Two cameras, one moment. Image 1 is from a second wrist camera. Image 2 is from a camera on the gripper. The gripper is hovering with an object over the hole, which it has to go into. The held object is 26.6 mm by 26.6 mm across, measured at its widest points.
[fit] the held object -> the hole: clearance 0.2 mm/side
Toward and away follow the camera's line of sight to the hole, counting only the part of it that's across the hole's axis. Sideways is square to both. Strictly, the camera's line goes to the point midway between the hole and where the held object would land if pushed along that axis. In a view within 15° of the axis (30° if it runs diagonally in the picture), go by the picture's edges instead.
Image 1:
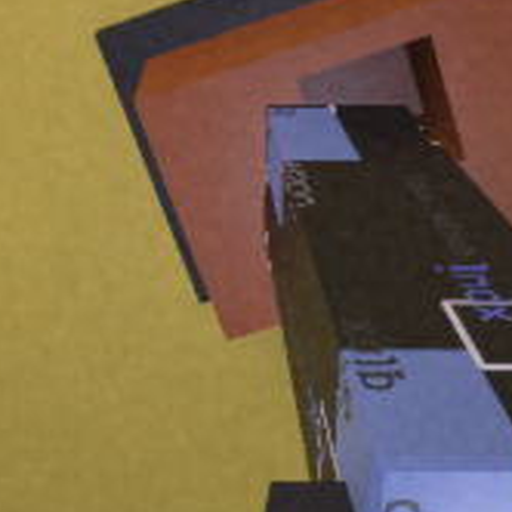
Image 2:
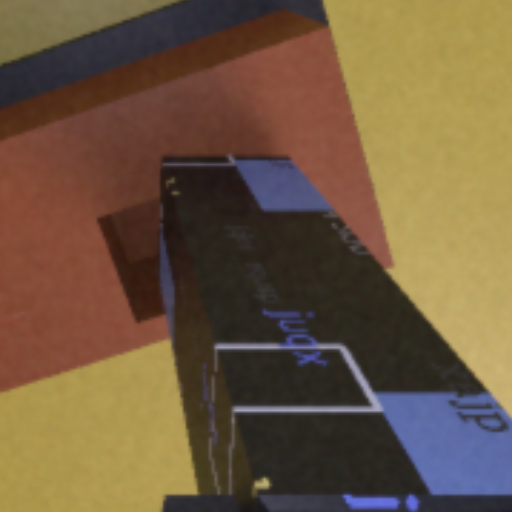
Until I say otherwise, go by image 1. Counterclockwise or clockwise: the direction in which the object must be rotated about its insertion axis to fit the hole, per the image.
counterclockwise
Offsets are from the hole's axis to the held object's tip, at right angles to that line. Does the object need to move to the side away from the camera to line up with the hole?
No
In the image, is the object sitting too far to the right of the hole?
No
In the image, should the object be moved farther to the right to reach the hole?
Yes
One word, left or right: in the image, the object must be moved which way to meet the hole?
right
